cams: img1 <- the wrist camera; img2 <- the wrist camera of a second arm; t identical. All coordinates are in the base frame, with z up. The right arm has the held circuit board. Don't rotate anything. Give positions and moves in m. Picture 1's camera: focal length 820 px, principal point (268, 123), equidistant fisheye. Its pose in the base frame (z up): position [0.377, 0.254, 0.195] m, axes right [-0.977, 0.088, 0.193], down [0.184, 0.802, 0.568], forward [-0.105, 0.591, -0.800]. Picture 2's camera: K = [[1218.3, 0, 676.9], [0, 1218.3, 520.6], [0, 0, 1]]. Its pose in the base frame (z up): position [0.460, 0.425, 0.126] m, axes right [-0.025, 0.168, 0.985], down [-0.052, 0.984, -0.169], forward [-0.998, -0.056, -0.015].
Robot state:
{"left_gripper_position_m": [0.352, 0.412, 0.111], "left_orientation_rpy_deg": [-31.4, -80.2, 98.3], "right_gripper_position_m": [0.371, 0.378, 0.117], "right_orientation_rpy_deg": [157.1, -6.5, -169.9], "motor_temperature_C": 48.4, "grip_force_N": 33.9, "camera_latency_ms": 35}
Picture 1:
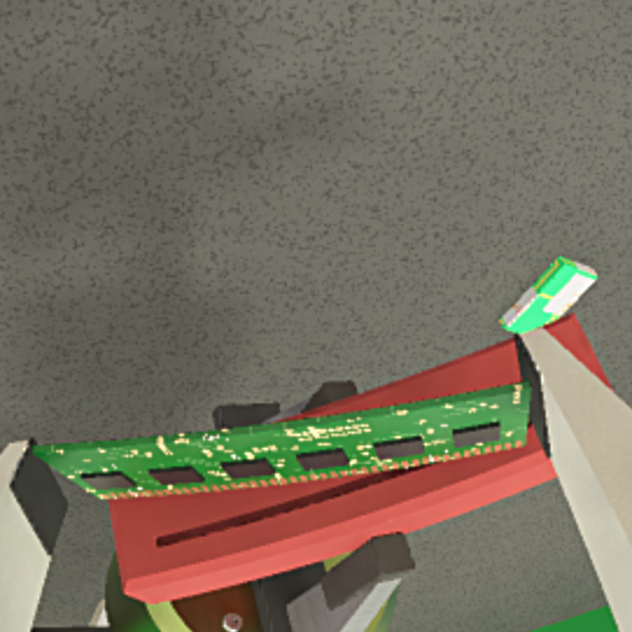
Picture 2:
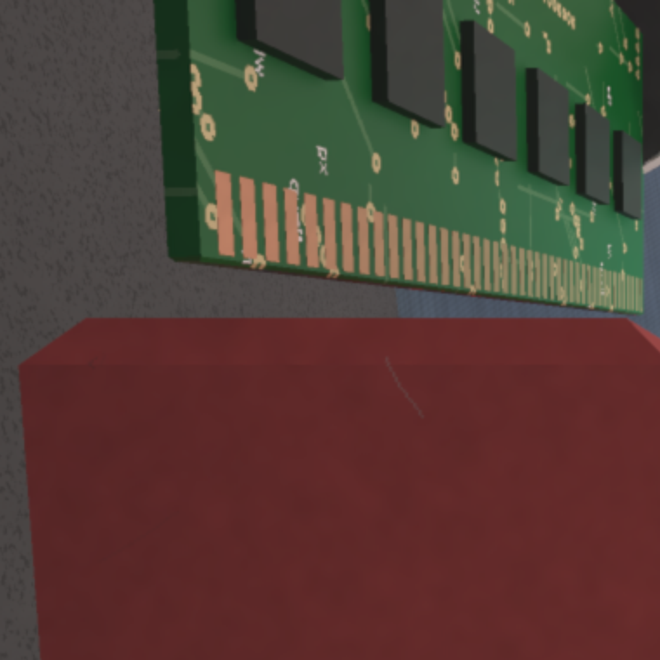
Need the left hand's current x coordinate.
0.352

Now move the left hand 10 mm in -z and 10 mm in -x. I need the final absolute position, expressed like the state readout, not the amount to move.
[0.342, 0.412, 0.101]
